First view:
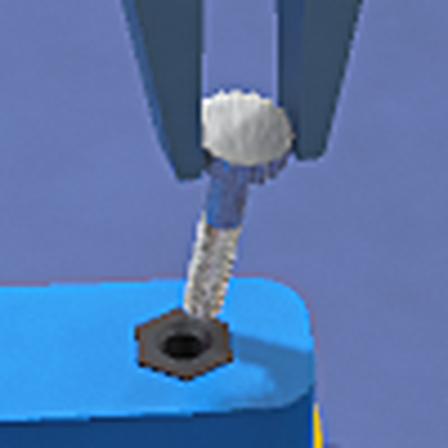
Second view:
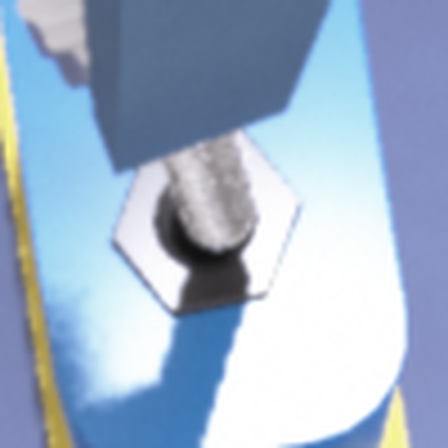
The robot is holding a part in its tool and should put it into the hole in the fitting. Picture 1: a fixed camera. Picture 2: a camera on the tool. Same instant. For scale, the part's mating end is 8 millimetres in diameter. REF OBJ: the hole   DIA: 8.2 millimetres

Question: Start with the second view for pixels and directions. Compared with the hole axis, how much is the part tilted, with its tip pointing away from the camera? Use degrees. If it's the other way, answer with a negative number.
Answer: 8.5
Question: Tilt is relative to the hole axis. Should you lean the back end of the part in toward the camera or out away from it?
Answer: away
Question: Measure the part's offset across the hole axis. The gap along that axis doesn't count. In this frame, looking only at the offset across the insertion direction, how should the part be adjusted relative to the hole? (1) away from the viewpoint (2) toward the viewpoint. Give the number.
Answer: 1
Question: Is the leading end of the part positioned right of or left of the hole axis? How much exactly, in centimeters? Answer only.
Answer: Right, 0.16 cm
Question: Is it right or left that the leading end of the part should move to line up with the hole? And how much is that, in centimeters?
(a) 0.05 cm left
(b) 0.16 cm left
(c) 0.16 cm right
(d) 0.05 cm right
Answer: b
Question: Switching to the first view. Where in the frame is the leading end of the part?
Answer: [202, 305]
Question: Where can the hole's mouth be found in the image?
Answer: [183, 340]
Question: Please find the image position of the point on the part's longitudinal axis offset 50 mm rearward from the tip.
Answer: [242, 128]
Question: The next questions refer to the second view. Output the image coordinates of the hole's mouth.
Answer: [205, 218]
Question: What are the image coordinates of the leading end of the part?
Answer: [220, 208]
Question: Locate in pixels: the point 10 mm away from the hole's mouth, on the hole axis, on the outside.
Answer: [203, 163]
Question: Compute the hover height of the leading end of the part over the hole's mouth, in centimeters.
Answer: 0.79 cm
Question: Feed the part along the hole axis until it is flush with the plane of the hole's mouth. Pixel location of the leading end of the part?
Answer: [221, 250]
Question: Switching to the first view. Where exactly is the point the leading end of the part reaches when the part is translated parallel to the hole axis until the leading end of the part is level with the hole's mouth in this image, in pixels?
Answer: [201, 335]
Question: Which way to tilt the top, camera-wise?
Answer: Away from the camera.
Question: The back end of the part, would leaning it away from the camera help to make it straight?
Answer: Yes
